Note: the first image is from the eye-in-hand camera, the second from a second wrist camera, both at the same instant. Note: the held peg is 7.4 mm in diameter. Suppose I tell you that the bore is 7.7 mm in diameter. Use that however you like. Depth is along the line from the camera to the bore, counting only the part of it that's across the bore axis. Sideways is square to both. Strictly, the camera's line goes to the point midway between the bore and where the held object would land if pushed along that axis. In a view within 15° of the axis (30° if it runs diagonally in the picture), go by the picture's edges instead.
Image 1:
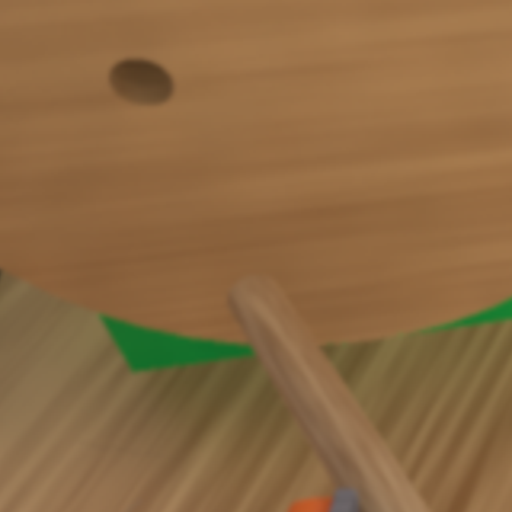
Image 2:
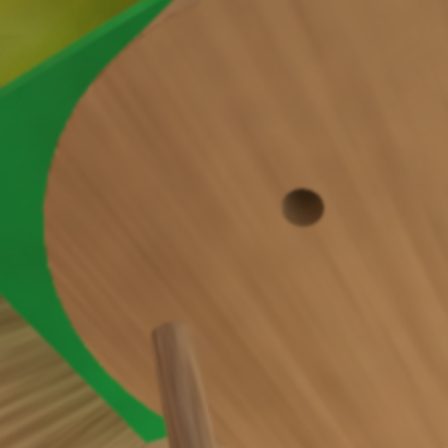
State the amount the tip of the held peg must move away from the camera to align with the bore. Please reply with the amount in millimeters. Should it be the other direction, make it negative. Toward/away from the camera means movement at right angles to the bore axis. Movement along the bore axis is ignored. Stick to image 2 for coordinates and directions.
-25

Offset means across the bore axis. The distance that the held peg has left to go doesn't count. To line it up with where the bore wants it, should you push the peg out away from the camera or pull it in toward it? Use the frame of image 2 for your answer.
Pull in

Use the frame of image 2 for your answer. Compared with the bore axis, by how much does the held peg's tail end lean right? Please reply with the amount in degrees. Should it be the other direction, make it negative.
23.1

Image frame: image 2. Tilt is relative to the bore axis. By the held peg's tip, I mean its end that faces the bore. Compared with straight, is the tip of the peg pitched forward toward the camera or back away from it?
The tip is pitched forward toward the camera.

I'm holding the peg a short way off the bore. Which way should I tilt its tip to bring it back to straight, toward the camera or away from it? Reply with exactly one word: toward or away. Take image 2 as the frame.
away

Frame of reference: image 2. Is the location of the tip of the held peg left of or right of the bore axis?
Left

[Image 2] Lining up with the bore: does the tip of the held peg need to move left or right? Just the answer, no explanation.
Right
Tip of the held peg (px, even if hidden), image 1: [252, 295]
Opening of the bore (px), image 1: [141, 82]
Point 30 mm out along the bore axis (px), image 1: [112, 248]
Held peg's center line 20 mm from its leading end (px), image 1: [300, 371]
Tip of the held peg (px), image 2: [170, 332]
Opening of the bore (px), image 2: [302, 208]
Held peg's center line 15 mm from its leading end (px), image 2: [184, 403]
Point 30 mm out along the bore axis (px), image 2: [291, 315]
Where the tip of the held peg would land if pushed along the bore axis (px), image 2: [183, 291]
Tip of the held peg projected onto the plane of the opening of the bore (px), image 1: [255, 235]

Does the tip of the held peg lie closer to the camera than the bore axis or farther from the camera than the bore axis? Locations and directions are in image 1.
Farther

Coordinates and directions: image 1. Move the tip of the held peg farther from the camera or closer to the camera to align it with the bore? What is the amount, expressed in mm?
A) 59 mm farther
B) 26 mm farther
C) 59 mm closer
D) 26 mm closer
D

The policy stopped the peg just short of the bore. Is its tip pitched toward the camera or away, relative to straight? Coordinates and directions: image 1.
Its tip is pitched away from the camera.

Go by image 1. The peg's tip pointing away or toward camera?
away
